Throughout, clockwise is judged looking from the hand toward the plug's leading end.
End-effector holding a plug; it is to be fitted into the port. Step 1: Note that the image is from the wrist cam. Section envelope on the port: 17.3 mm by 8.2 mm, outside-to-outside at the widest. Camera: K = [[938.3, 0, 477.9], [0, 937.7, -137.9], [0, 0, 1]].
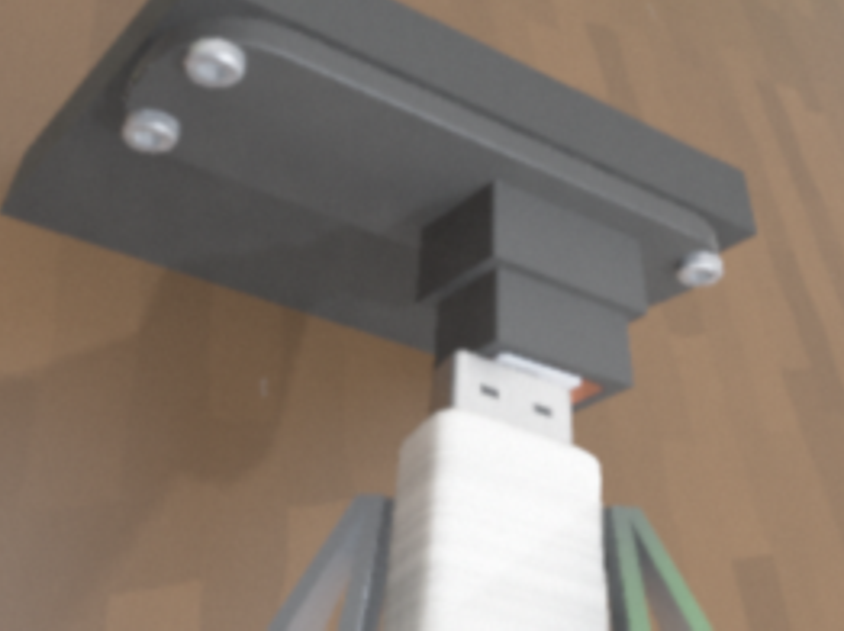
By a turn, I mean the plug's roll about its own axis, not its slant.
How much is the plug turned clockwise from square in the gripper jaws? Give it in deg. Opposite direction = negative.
30.2
